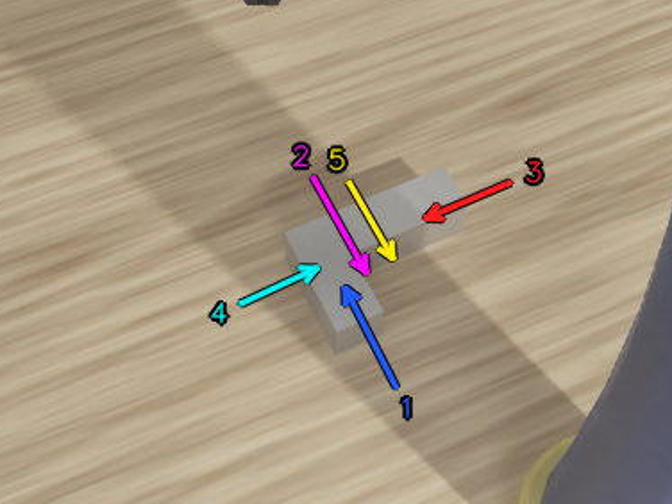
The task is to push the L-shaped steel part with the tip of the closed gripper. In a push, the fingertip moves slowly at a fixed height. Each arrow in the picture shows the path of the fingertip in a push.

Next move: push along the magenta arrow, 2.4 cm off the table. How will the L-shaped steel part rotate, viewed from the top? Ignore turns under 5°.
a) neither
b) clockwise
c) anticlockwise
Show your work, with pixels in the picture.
The push goes from [313, 177] to [365, 271].
In the picture, it goes mostly down.
The center of mass is at [366, 251]. Projected to the push's height, it's at [367, 243].
The push's line passes left of the center of mass.
Pushing down, left of the center of mass, turns it counterclockwise.
Answer: c
